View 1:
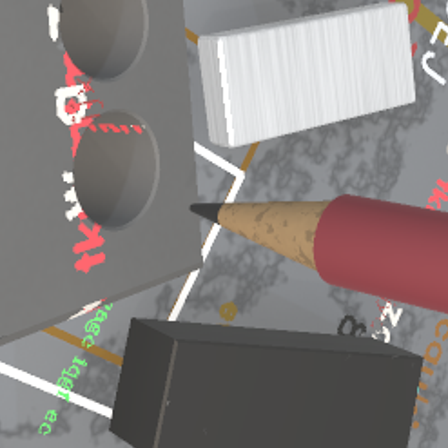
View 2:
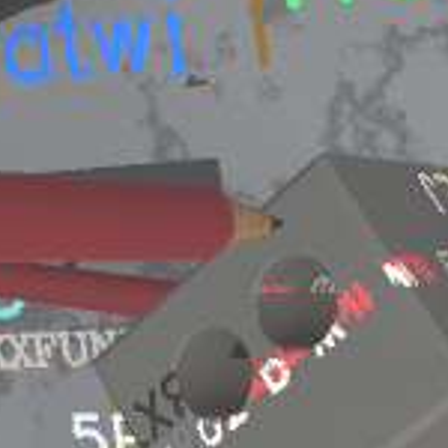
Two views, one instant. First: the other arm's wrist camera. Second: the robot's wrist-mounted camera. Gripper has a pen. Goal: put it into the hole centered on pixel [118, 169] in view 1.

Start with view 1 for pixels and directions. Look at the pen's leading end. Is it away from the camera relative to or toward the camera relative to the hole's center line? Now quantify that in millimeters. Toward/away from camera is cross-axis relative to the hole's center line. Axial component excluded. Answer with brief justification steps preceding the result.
View 1: leading end at (192, 207), hole at (118, 169)
View 2: leading end at (280, 223), hole at (294, 303)
Let g be the gap along the axis, d the offset away from view 1's camera, and s the offset downward in view 1
s ≈ 2.9 mm
In view 1 it looks 7.4 mm out along the axis: 0.71 g + 0.7 d - 0.01 s = 7.4
In view 2 it looks -8.8 mm across the axis (down is positive): -0.93 d - 0.36 s = -8.8
Solving: g = 2.2 mm, d = 8.3 mm
=> away, 8.3 mm
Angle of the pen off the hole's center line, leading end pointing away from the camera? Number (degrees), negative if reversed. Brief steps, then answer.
If it were straight, the pen would be seen about 49° from end-on
It's seen about 46° from end-on
Its tail end leans 49 - 46 = 3° toward the camera, so its leading end points away from the camera
=> 3
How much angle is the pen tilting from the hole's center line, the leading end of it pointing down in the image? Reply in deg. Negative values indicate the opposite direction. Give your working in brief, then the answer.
Leading end at (192, 207)
20 mm back along its center line: (359, 243)
If it were straight, that would be at (368, 224)
The difference has a component of 19.1 px down in the image
At about 11.82 px/mm, that's 19.1 / 11.82 = 1.6 mm
Its tail end leans asin(1.6 / 20) = 5° that way, so its leading end points up in the image
=> -5
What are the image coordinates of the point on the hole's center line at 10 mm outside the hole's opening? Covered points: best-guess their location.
(201, 175)
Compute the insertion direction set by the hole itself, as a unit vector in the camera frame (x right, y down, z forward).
[-0.80, -0.01, 0.60]
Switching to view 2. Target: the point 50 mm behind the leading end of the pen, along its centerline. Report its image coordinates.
(23, 217)
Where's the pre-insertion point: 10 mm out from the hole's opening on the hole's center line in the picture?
(244, 303)
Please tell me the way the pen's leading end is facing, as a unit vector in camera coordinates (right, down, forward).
[0.53, 0.01, 0.85]
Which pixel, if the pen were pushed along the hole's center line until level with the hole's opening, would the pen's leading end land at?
(291, 224)
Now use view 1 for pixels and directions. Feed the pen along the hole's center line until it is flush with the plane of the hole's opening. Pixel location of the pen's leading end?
(175, 206)
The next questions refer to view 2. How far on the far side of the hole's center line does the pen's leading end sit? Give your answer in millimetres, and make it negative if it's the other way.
0.6
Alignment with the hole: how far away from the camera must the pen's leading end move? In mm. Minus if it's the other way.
-0.6
